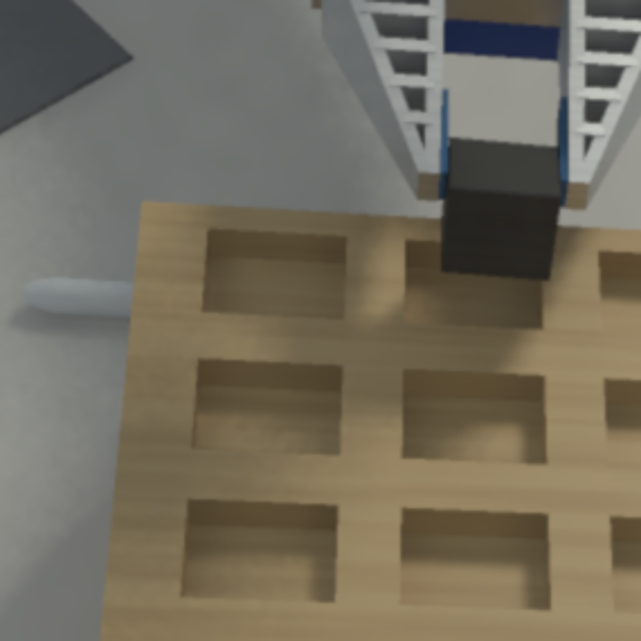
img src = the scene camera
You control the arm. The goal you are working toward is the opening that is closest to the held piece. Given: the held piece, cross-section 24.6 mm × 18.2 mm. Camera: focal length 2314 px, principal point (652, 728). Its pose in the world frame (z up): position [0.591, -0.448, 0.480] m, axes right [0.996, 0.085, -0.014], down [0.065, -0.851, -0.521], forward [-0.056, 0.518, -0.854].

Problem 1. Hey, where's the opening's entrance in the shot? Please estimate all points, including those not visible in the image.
(473, 284)

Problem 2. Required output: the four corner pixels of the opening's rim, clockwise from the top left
(405, 239), (541, 247), (543, 330), (403, 322)

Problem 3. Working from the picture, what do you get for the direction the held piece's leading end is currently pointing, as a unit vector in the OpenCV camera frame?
[-0.15, 0.63, 0.76]

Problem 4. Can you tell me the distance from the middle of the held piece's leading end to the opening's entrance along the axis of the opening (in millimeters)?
15 mm

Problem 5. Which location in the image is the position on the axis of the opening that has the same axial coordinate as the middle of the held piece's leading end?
(477, 240)

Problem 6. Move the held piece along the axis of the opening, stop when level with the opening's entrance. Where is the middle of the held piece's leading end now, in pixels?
(490, 295)

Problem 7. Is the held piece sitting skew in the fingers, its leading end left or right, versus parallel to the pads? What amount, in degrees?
left, 1.8°

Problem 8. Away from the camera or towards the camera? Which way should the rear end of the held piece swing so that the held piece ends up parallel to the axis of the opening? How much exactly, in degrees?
towards, 7.7°

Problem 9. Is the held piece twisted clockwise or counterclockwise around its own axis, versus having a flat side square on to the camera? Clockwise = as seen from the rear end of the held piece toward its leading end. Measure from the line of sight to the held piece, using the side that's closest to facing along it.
counterclockwise

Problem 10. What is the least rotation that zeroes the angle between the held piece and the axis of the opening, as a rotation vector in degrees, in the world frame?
[8, -1, -1]

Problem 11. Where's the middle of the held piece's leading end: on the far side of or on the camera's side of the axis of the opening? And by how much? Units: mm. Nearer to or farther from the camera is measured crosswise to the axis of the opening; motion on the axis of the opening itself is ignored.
camera's side, 3 mm

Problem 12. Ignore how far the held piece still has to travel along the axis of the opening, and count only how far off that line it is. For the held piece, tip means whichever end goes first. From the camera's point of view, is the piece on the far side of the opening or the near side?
The near side

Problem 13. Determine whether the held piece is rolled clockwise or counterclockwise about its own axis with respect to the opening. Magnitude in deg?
clockwise, 0.6°

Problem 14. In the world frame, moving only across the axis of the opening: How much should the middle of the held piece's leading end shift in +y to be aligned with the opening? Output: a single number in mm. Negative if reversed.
3

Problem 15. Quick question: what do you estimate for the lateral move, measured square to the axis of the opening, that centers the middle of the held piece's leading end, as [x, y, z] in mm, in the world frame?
[-4.2, 2.7, 0.5]

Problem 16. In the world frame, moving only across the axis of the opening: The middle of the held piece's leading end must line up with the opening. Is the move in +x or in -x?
-x
